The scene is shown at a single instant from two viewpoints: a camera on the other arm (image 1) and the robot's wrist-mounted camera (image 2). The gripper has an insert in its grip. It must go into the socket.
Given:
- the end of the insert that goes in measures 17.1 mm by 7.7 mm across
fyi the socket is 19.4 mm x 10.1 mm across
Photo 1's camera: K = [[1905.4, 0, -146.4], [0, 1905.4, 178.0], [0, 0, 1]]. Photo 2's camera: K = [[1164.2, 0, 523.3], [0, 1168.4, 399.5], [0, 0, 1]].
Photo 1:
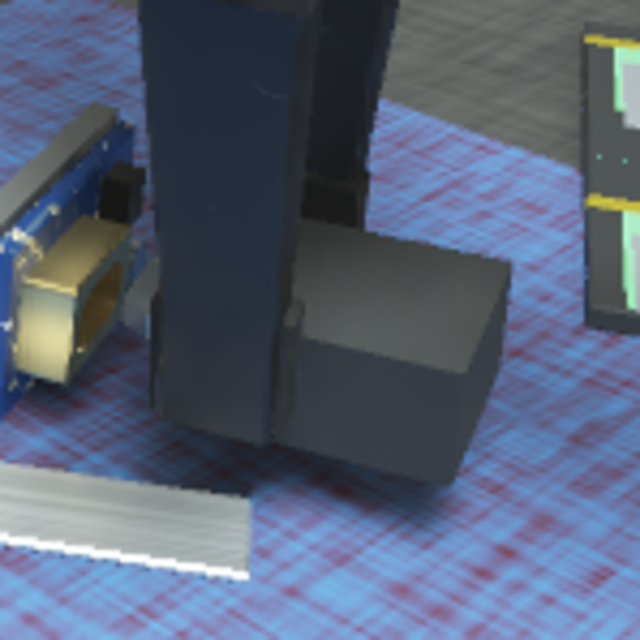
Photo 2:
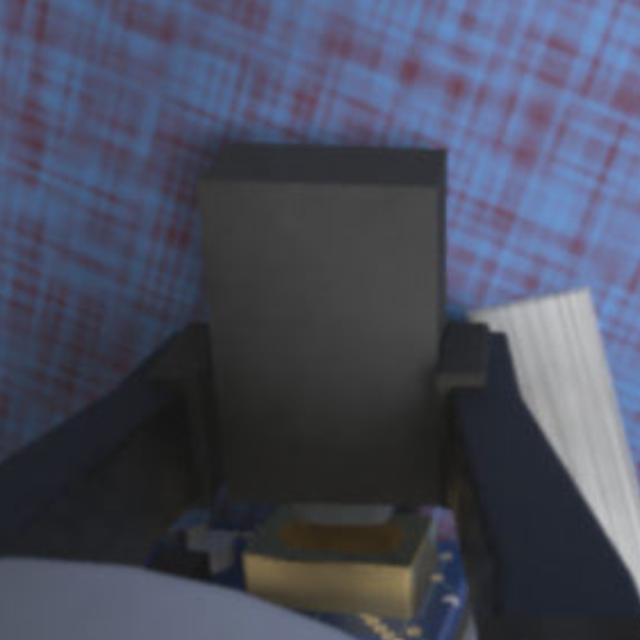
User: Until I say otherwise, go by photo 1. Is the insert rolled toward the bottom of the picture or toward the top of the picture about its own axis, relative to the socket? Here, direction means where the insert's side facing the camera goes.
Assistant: down
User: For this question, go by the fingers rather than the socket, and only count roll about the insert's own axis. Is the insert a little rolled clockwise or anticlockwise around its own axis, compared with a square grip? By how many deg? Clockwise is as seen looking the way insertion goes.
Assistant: 0.0°
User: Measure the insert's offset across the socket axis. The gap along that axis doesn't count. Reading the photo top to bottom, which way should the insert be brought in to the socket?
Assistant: Toward the bottom
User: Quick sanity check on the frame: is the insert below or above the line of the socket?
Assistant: Above
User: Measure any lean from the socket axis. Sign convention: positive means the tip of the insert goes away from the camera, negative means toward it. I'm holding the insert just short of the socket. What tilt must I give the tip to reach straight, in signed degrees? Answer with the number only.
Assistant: -3.0
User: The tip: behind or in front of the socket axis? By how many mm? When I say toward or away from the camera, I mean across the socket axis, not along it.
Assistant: 5 mm in front
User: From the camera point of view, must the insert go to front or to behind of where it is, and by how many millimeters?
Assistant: To behind, 5 mm
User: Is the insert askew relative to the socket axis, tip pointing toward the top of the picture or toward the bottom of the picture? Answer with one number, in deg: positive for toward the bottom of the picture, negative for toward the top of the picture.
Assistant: 1.2
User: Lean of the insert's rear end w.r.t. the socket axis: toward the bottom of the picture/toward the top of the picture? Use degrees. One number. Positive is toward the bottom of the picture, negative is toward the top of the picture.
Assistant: -1.2
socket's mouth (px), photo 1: [100, 304]
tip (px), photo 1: [138, 291]
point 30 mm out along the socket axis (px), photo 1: [290, 354]
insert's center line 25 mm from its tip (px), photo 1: [300, 329]
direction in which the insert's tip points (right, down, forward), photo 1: [-0.88, -0.20, 0.44]
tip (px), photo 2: [344, 513]
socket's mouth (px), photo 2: [341, 534]
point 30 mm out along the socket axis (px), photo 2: [328, 347]
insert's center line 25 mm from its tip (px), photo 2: [337, 354]
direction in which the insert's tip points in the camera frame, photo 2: [-0.03, 0.90, 0.43]
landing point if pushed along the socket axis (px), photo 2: [346, 553]
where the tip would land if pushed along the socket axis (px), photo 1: [98, 281]
